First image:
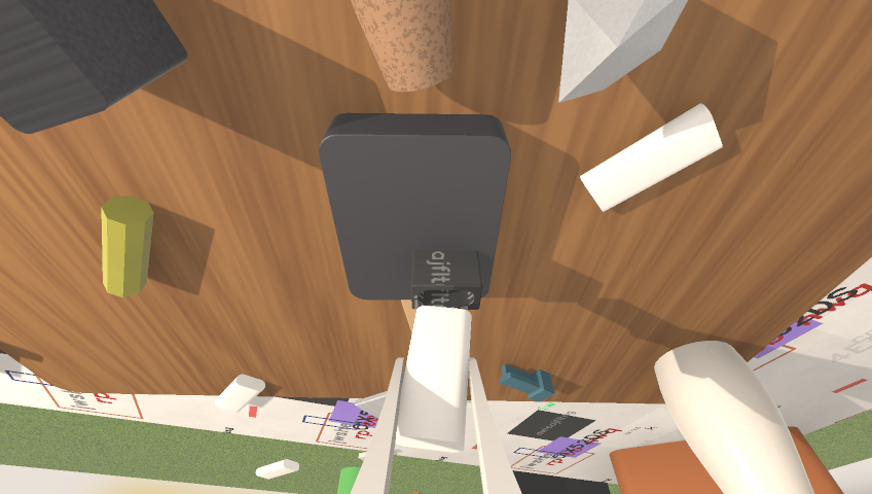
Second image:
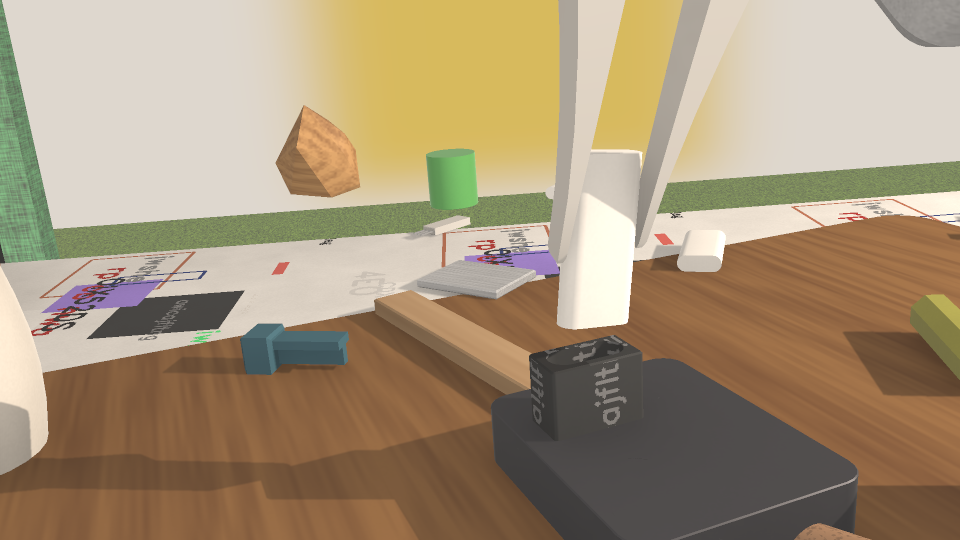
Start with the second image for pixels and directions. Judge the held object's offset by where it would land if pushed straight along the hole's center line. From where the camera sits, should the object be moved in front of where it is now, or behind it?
behind

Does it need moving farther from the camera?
Yes.

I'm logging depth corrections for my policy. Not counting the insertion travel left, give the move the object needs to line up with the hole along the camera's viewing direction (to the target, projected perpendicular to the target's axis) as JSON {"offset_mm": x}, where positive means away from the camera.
{"offset_mm": 1.4}

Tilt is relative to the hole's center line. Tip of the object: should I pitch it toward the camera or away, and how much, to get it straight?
Away, 3.1°

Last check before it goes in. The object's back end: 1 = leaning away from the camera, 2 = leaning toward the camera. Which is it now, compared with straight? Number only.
1

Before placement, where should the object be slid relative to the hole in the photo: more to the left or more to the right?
It should be slid more to the left.

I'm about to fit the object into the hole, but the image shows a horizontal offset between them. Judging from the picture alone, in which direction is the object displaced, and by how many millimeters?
Right, 1.9 mm.

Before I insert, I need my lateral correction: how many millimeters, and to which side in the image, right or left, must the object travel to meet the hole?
1.9 mm, left

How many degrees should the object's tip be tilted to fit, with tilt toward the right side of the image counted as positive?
5.8°
